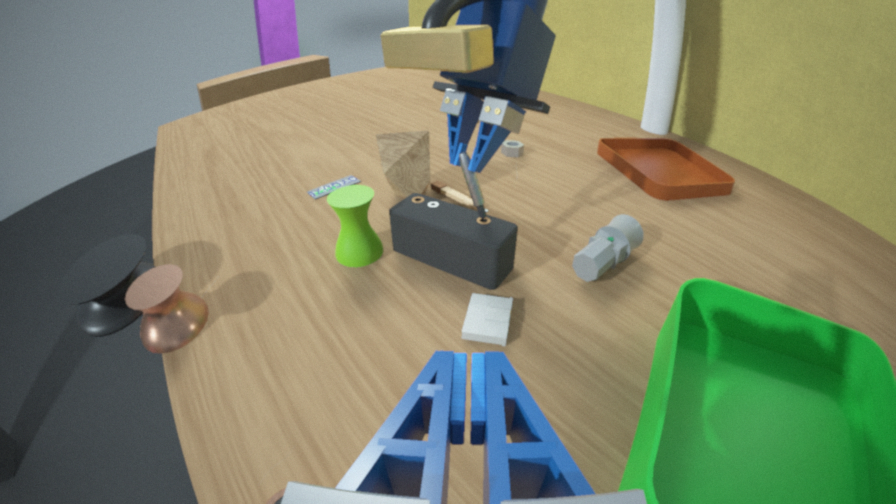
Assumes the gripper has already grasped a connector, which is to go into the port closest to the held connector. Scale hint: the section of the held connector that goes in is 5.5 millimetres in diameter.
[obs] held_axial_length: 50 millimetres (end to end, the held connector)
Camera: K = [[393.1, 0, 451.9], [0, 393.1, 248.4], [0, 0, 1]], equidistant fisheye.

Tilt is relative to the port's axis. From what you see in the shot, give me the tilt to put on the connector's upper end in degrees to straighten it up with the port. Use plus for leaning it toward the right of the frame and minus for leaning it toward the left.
19.0°
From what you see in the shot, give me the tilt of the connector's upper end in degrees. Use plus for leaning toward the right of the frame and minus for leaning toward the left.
-19.0°
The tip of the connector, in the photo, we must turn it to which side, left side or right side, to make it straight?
left
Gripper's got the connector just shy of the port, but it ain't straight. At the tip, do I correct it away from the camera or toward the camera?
Away
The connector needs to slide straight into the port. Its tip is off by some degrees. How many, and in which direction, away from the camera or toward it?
9.6 degrees, toward the camera.
